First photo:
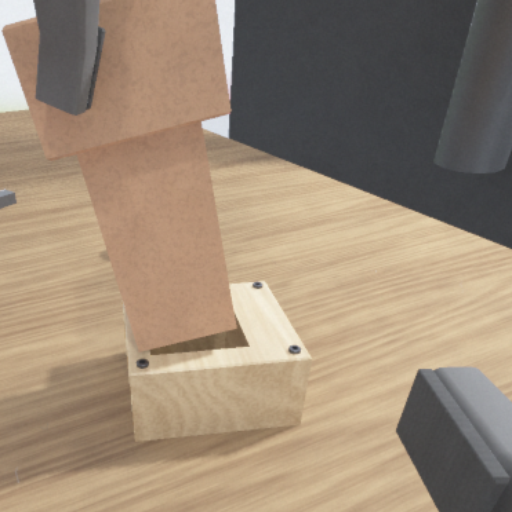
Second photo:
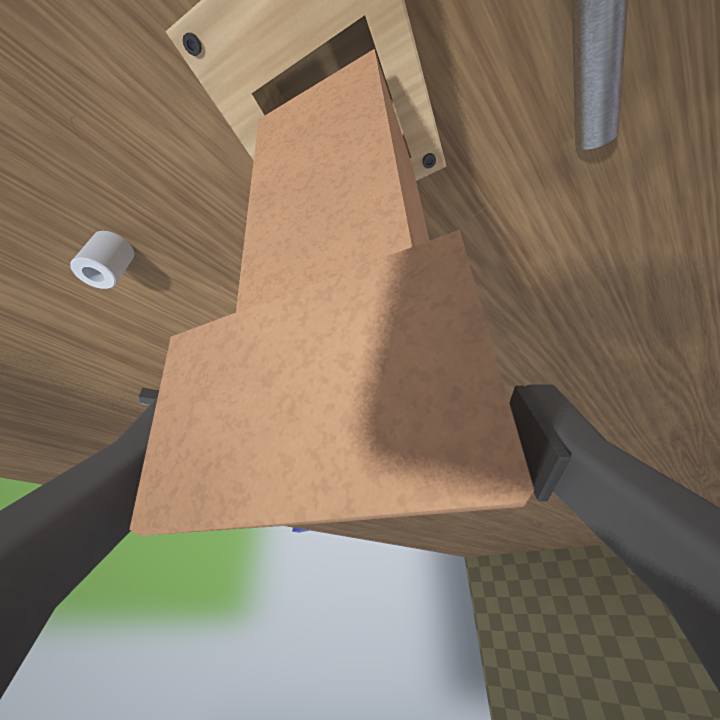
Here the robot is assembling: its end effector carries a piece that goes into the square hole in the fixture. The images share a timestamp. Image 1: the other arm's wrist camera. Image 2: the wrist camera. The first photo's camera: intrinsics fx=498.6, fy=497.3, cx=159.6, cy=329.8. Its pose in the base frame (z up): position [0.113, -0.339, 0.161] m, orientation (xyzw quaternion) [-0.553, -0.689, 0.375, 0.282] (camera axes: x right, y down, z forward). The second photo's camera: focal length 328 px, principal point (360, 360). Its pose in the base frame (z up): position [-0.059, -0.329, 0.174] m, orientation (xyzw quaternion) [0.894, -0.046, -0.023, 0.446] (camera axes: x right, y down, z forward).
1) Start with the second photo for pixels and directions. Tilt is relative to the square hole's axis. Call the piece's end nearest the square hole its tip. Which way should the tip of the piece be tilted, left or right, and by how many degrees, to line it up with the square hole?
Right, 6 degrees
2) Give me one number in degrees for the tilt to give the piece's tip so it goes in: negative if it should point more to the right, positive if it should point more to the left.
-6°
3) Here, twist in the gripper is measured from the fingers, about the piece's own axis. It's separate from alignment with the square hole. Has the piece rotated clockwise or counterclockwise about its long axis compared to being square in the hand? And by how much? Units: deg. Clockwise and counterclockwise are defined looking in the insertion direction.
24 degrees counterclockwise
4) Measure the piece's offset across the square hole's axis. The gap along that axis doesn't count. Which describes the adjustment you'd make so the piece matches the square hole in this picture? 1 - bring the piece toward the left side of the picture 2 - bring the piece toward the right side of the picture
1
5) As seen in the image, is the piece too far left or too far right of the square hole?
Too far right
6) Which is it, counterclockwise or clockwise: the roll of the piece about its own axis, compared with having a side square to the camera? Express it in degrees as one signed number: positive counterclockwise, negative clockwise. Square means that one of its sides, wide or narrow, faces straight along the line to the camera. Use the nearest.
22
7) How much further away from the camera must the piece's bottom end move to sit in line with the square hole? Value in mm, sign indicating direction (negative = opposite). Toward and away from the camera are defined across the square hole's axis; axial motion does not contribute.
-4
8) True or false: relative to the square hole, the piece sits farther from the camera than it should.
True
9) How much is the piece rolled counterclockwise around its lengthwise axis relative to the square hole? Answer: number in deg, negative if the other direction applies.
-1
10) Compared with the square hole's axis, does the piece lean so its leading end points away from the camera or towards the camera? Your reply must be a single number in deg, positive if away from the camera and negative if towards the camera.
-10
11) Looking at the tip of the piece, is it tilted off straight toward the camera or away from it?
Toward
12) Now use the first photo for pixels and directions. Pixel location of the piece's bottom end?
(181, 314)
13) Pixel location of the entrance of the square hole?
(192, 323)
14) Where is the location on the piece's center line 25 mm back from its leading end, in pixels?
(169, 264)
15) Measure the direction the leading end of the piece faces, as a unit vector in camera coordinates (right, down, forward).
[0.22, 0.80, 0.55]
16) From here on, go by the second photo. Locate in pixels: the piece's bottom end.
(342, 148)
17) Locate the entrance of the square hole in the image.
(336, 127)
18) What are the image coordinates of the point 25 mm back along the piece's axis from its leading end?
(346, 195)
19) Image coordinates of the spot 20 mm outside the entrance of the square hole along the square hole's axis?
(334, 150)
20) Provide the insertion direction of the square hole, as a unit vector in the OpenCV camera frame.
[0.00, -0.80, 0.60]
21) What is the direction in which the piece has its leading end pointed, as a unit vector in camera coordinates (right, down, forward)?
[-0.07, -0.89, 0.44]
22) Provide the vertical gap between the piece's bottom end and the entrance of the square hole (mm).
5
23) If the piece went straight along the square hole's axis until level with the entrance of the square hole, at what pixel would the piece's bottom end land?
(343, 141)
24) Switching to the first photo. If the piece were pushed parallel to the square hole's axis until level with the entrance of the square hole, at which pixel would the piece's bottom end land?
(181, 324)
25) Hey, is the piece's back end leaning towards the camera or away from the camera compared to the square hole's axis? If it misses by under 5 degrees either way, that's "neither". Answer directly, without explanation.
neither
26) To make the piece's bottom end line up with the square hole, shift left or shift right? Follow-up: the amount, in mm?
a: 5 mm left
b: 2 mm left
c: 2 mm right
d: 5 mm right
d
